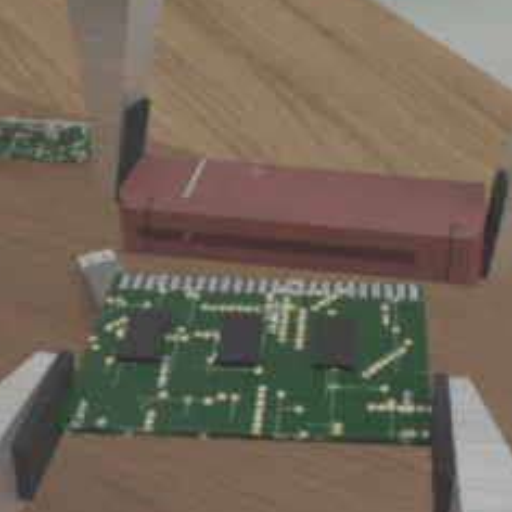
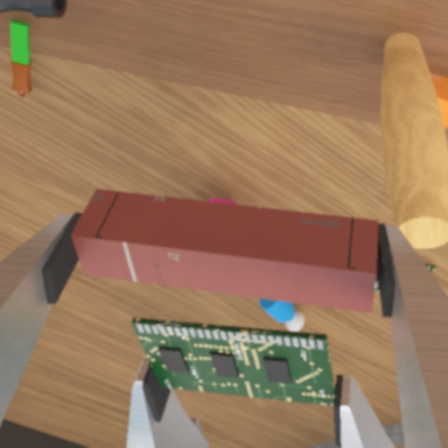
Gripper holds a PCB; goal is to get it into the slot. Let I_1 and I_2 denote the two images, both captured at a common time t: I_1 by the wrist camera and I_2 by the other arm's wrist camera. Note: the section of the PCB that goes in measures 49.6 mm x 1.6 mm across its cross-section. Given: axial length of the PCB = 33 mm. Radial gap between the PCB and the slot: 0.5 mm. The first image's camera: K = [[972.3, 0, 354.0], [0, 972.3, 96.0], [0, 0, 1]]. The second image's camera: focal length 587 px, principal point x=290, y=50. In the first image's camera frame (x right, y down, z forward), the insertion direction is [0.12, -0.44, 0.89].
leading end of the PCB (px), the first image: x=269, y=282
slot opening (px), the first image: x=274, y=245
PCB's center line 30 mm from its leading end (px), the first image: x=247, y=420
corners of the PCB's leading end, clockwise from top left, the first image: x=119, y=272, x=419, y=283, x=419, y=291, x=120, y=280
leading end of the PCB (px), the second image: x=226, y=328
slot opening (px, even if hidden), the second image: x=215, y=268
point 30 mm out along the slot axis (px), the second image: x=225, y=337
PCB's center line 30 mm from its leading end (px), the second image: x=245, y=388
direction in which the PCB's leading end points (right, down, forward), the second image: [-0.11, -0.82, -0.56]
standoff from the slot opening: 17 mm
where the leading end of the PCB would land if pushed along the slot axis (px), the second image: x=220, y=287
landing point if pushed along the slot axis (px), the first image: x=287, y=224
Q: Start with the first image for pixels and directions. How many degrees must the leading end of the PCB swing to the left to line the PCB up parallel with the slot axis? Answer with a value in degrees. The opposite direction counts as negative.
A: -5
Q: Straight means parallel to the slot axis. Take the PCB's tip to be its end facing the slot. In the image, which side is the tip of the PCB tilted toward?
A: Left
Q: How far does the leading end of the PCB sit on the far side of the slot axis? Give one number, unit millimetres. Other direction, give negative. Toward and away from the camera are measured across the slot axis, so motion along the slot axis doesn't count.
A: -5
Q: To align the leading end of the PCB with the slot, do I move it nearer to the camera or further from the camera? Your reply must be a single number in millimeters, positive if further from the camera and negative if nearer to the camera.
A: +5
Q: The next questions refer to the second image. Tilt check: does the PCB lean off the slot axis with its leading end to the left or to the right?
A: left
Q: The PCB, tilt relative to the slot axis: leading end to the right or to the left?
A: left
